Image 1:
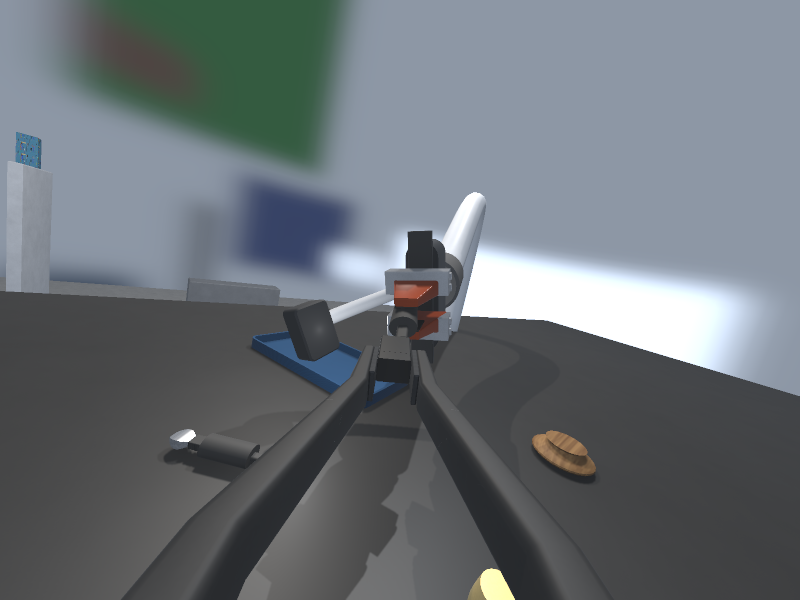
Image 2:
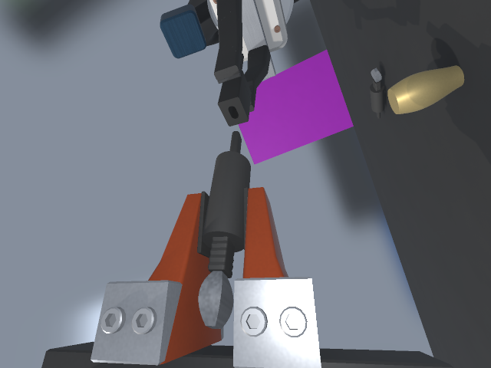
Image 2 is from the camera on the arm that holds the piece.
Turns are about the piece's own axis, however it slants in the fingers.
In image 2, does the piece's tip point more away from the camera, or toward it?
away
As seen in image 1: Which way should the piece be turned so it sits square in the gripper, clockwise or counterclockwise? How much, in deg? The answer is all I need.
0 degrees
